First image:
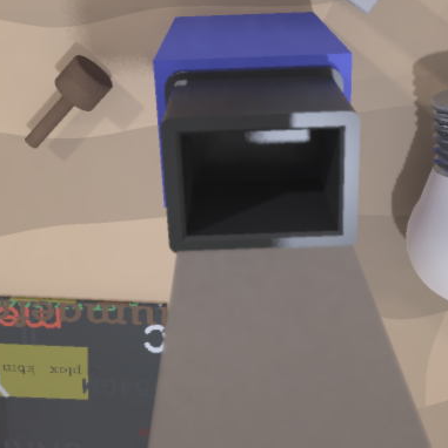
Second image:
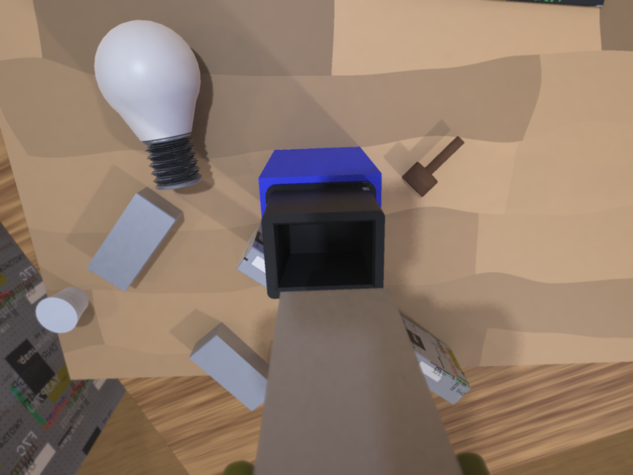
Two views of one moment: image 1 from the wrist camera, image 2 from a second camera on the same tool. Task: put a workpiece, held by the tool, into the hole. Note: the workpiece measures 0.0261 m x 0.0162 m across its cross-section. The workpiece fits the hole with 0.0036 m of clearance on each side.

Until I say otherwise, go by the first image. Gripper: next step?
It's lined up and straight, so guide it straight in.
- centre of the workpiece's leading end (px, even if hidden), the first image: (265, 294)
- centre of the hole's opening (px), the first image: (261, 185)
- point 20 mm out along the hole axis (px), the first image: (267, 225)
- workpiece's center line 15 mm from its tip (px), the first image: (272, 353)
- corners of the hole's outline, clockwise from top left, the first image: (179, 135), (341, 129), (339, 232), (186, 238)
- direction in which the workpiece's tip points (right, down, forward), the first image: [-0.01, -0.34, 0.94]
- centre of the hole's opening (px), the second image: (324, 256)
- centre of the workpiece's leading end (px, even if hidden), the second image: (335, 318)
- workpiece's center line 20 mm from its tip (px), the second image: (341, 370)
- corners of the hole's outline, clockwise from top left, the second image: (273, 225), (373, 221), (372, 285), (277, 288)
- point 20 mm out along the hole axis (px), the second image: (326, 282)
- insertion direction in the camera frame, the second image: [-0.01, -0.34, 0.94]
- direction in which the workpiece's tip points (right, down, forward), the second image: [-0.01, -0.34, 0.94]
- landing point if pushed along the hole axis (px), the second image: (328, 253)
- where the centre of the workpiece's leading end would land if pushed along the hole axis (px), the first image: (254, 189)
